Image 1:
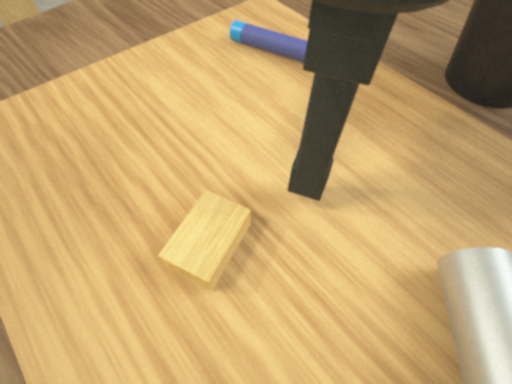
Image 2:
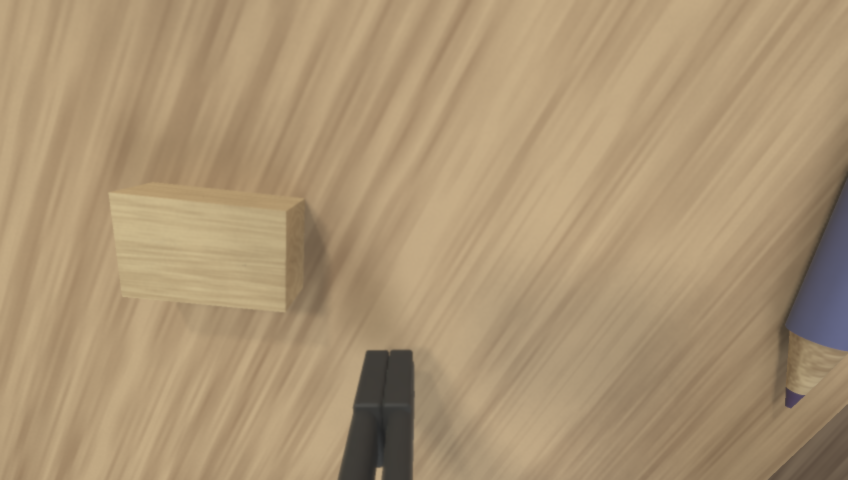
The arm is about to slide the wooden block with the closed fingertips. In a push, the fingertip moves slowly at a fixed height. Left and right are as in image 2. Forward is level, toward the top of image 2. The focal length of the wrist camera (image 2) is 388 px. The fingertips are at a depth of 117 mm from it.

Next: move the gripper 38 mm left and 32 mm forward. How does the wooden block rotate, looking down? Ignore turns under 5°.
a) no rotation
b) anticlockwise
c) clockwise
a

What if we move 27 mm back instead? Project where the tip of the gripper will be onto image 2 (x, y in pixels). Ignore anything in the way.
(392, 448)
